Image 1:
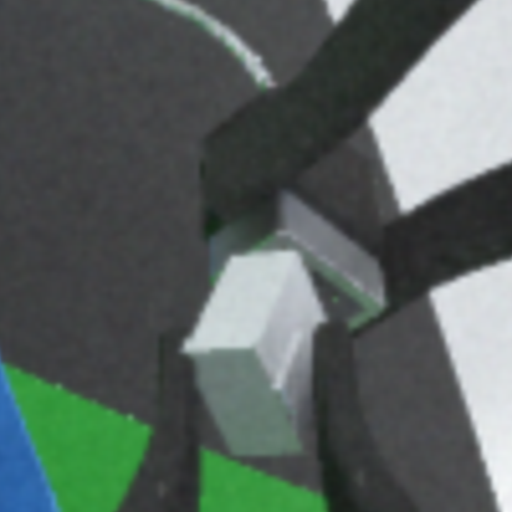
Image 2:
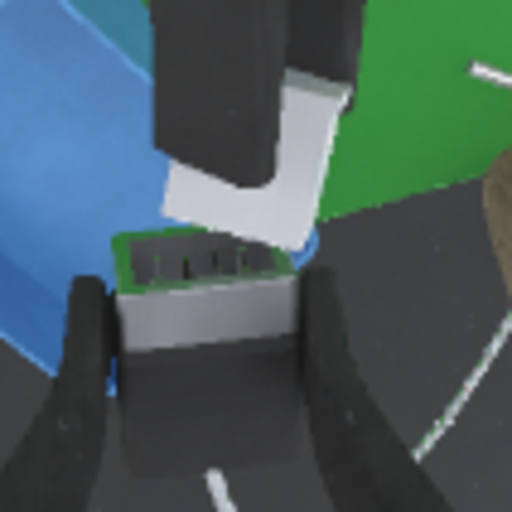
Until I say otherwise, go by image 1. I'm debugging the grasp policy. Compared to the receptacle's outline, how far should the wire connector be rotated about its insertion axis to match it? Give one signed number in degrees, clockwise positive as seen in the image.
-23°
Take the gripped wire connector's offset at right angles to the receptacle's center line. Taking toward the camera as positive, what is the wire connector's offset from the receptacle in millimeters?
5 mm
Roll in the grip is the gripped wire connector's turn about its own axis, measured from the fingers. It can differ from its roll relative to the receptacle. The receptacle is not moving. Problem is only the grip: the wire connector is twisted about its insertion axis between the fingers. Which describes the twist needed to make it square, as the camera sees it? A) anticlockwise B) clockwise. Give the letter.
B
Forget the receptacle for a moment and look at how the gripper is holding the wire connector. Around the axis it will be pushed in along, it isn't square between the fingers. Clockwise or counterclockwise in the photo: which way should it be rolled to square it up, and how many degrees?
clockwise, 19 degrees
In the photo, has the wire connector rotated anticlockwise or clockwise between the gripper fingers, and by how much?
It has rotated 19° anticlockwise between the fingers.
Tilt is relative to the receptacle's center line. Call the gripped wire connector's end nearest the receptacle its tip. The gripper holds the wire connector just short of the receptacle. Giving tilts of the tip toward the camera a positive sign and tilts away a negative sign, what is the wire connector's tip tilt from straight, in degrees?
-5°
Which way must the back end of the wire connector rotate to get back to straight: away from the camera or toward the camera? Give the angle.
Away from the camera, 5°
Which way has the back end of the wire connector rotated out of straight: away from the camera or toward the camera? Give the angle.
Toward the camera, 5°
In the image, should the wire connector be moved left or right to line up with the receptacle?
Right
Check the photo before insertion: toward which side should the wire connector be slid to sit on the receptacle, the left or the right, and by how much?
The right, 2 mm
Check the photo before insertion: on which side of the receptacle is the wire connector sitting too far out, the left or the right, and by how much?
The left, 2 mm
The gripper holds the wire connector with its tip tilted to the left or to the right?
The tip is tilted to the right.
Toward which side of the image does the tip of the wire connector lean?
Right
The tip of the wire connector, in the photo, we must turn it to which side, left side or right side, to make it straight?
left
